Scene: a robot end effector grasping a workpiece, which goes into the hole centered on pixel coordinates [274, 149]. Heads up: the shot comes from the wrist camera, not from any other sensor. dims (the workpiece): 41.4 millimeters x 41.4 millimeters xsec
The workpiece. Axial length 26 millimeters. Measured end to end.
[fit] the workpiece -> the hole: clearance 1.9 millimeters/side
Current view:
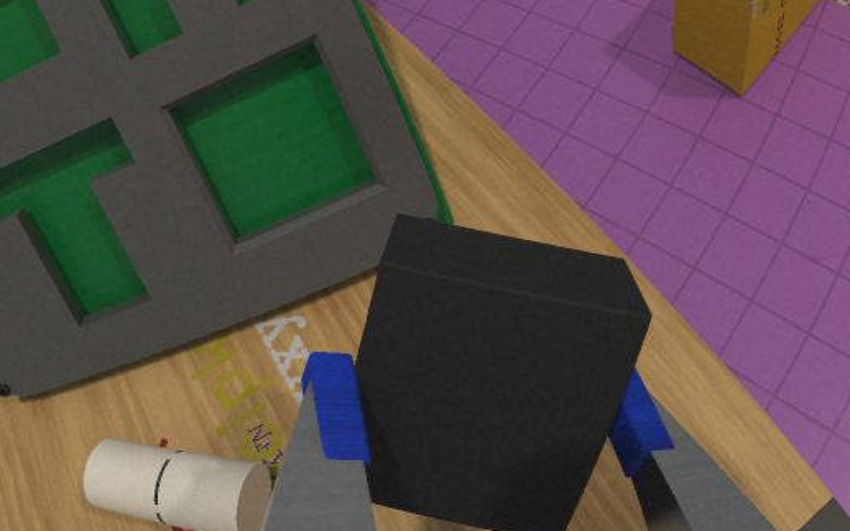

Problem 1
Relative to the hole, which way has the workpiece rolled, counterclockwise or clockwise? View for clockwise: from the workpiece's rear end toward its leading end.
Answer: Clockwise
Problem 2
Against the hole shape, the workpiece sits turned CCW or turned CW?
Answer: CW
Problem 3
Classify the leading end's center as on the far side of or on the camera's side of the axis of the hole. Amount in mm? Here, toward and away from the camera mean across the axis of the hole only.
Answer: Far side, 20.9 mm
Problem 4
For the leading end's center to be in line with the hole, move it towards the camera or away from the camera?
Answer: Towards
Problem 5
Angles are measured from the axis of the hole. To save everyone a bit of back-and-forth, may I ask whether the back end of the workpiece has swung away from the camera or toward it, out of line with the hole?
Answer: Toward
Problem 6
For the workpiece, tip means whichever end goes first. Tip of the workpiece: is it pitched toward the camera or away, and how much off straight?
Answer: Away, 9°
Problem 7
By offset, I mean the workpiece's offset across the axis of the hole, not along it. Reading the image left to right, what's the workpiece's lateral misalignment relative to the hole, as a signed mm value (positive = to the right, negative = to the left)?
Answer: +32.8 mm
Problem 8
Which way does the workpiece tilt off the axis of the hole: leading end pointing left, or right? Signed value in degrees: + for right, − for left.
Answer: +12
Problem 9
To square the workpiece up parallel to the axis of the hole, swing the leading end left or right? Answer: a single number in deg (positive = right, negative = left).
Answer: -12
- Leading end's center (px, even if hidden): (482, 343)
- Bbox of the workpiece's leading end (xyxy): [349, 215, 620, 457]
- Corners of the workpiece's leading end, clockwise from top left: (399, 215), (620, 259), (551, 457), (349, 413)
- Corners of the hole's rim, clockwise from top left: (167, 111), (313, 42), (378, 185), (235, 248)
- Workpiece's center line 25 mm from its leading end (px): (480, 412)
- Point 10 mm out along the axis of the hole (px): (274, 159)
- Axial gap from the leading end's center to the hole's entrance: 92.2 mm
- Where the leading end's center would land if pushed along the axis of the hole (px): (404, 183)
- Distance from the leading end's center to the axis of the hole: 38.9 mm
